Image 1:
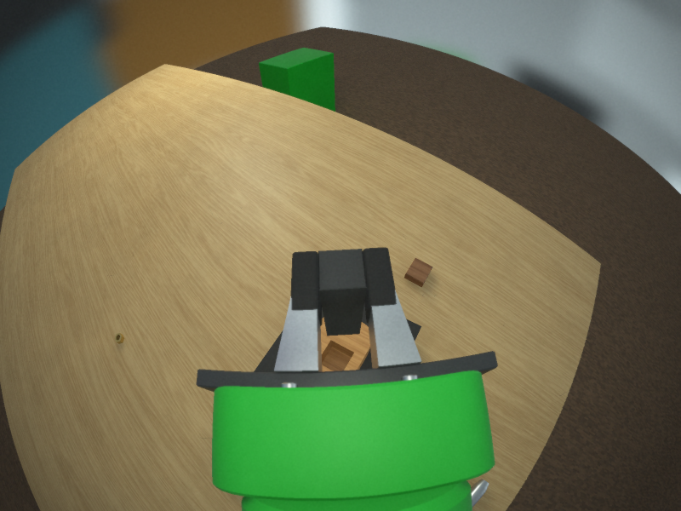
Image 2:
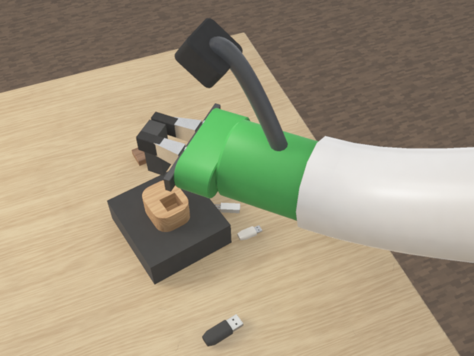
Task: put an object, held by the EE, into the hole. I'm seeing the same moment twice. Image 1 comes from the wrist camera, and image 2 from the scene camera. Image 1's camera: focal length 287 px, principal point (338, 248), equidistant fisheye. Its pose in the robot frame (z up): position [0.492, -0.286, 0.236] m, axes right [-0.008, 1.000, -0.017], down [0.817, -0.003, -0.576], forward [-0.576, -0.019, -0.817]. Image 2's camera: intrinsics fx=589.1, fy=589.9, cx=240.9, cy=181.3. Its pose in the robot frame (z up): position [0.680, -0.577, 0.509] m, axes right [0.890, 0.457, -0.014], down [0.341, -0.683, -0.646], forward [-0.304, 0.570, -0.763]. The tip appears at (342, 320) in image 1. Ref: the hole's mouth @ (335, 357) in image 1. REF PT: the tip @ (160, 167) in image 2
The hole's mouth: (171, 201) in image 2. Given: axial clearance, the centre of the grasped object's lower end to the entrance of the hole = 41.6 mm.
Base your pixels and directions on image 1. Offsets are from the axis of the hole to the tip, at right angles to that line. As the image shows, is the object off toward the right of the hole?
Yes
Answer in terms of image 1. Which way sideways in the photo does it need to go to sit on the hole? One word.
left
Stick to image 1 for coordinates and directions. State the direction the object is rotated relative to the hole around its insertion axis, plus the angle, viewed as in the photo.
counterclockwise, 33°
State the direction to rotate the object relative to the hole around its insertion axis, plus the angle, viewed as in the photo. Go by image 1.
clockwise, 33°
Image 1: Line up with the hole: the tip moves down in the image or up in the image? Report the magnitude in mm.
10 mm down
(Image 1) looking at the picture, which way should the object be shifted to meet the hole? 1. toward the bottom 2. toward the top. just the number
1
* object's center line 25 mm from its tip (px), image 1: (342, 300)
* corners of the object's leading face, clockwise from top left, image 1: (326, 306), (357, 304), (359, 334), (327, 336)
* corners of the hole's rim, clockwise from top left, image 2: (159, 200), (174, 192), (183, 203), (167, 211)
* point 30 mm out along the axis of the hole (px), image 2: (167, 182)
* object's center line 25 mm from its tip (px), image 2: (156, 149)
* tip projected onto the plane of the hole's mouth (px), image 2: (165, 195)
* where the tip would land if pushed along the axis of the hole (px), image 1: (342, 342)
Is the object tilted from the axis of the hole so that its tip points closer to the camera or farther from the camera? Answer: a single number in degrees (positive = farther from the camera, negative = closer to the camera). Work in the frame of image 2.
0
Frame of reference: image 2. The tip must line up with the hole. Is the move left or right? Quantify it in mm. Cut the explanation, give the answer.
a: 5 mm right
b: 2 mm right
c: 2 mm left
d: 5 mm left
a
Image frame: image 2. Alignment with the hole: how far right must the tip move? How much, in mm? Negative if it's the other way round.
5
